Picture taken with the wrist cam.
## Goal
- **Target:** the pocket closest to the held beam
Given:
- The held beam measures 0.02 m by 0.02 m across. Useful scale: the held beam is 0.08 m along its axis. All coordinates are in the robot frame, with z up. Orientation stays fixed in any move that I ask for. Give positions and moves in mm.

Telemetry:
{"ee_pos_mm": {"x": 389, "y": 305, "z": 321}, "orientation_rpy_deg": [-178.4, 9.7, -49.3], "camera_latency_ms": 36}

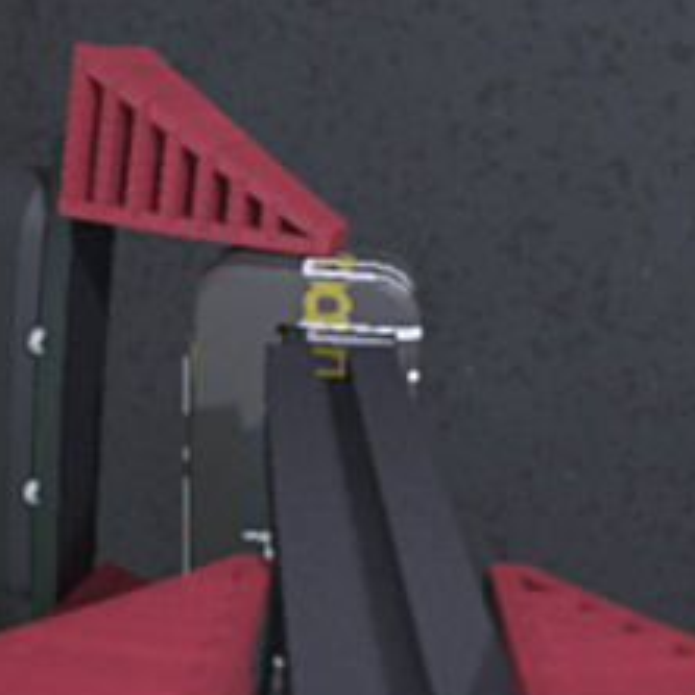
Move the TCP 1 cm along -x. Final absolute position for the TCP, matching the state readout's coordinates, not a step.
{"x": 379, "y": 305, "z": 321}

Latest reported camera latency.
36 ms
